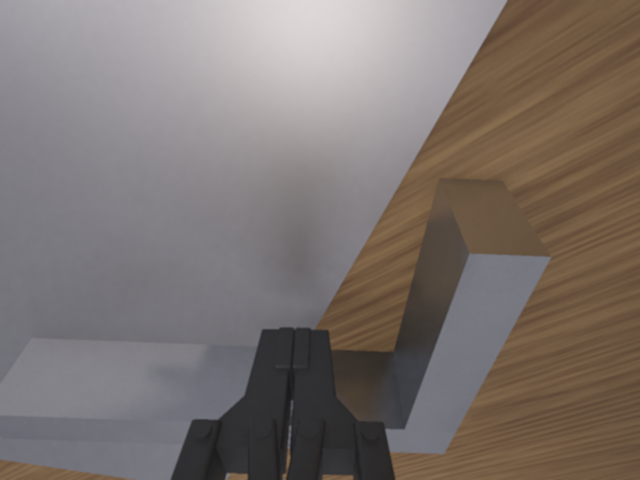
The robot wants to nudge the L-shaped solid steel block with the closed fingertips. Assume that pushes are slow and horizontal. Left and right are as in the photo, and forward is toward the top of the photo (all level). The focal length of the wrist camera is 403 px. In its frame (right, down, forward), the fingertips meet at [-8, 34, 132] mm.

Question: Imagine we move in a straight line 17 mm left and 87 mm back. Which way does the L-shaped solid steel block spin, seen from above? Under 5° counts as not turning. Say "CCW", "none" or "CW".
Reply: none

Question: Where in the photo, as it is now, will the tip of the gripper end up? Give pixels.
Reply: [266, 457]

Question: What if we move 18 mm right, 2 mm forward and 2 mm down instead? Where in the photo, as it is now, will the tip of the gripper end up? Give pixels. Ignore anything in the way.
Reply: [352, 338]

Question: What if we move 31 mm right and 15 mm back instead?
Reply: [385, 372]

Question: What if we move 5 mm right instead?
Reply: [310, 345]
